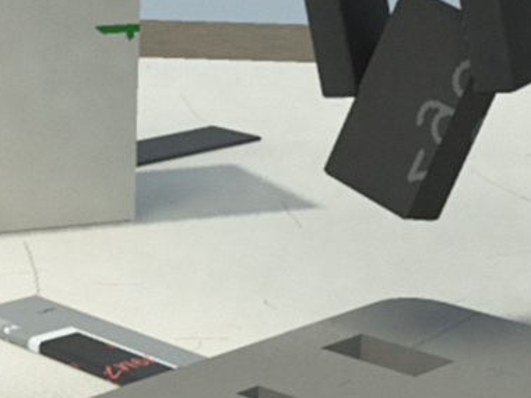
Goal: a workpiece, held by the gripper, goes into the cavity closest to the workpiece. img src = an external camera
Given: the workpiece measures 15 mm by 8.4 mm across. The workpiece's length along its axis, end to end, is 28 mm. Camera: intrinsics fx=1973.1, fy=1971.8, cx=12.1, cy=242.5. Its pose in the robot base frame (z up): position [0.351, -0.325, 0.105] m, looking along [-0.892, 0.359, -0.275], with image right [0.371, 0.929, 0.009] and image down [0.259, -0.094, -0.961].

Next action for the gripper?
Tilt the workpiece's top 19.9° left, pivoting on its tip. Shift the workpiece 2.5 mm right. Then guide it straight in.

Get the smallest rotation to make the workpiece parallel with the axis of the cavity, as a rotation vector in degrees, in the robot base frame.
[17, -10, 0]

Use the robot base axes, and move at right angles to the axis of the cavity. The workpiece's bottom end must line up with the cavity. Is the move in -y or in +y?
+y

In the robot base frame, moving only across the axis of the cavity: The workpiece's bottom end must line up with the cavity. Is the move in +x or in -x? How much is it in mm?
+x, 1.8 mm

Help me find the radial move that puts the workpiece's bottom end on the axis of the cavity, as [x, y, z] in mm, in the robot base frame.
[1.8, 1.8, 0.0]

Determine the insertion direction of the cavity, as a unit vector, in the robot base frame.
[0.00, 0.00, -1.00]

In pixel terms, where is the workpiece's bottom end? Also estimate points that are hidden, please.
[379, 197]

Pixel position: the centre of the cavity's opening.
[387, 354]

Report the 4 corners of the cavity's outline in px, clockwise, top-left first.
[319, 348], [361, 333], [456, 361], [415, 377]

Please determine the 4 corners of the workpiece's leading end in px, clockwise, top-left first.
[326, 174], [355, 176], [432, 221], [403, 219]

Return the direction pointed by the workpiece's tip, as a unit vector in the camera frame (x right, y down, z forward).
[-0.35, 0.89, 0.30]

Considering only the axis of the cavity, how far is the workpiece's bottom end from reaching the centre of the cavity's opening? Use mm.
22.5 mm

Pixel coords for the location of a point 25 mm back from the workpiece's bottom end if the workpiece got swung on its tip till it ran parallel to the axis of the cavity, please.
[390, 18]

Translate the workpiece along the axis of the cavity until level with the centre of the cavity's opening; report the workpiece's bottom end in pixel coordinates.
[369, 352]
